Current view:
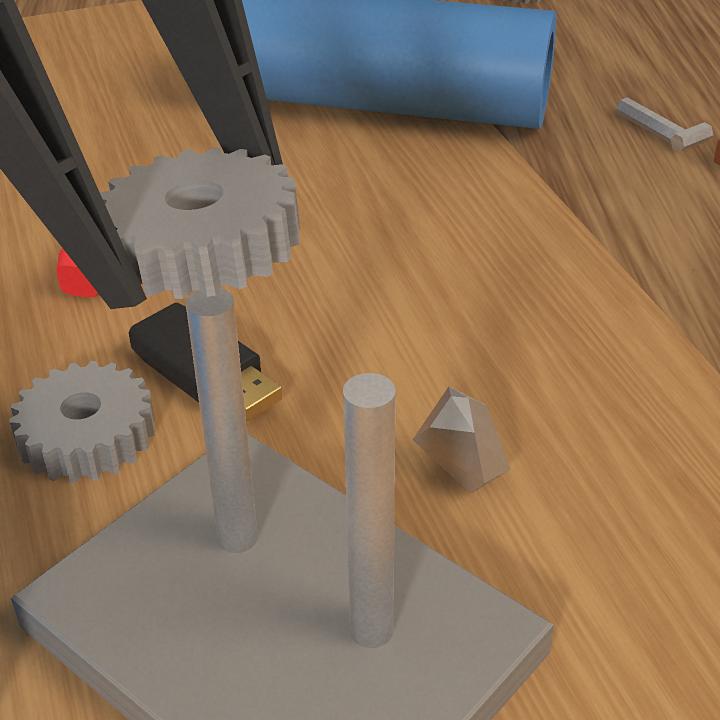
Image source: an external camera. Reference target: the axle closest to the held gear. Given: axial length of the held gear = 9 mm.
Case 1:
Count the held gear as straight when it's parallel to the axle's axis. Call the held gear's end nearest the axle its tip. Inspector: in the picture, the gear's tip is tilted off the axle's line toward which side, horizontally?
Right

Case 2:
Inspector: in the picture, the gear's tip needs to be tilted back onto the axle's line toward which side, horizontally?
Left

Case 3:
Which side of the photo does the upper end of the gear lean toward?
The left.

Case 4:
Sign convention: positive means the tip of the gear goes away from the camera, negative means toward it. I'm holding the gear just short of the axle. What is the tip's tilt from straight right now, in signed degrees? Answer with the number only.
-3.0
